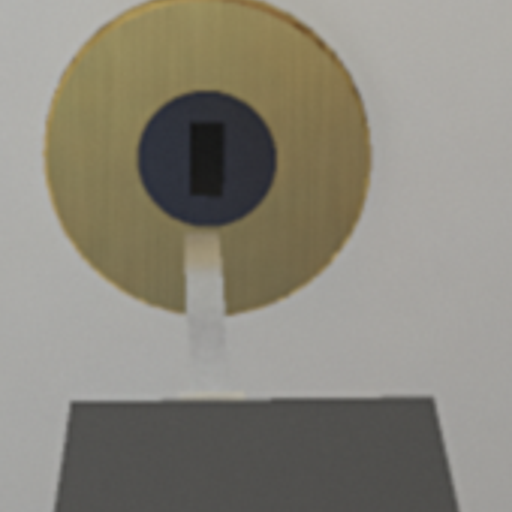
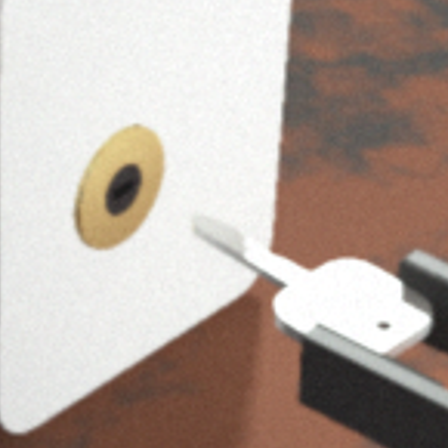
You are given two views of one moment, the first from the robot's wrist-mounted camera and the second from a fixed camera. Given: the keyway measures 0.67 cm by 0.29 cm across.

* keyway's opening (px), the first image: x=206, y=158
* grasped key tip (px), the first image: x=202, y=244
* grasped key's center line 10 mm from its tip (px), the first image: x=205, y=324
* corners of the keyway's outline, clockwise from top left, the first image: x=190, y=121, x=224, y=121, x=223, y=196, x=189, y=195
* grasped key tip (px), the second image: x=193, y=218
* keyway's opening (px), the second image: x=123, y=189
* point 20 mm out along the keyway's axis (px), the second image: x=195, y=224
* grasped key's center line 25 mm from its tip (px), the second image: x=280, y=270
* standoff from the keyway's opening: 18.4 mm
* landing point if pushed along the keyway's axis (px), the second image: x=127, y=186
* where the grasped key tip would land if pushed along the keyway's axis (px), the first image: x=204, y=142
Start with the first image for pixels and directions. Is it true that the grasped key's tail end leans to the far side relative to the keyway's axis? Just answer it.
yes
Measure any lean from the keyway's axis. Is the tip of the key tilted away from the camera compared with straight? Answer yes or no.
no
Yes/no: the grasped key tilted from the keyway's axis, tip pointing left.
yes
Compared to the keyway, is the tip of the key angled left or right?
Left.
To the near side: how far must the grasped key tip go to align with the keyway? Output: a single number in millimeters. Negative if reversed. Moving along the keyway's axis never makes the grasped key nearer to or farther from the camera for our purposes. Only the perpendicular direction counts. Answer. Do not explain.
-1.5
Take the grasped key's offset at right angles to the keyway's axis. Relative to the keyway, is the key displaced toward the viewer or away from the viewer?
Toward the viewer
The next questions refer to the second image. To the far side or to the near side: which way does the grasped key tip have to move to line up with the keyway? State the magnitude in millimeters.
1.0 mm to the near side
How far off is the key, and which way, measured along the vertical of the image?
1.1 mm toward the top
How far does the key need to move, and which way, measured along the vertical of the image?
1.1 mm toward the bottom
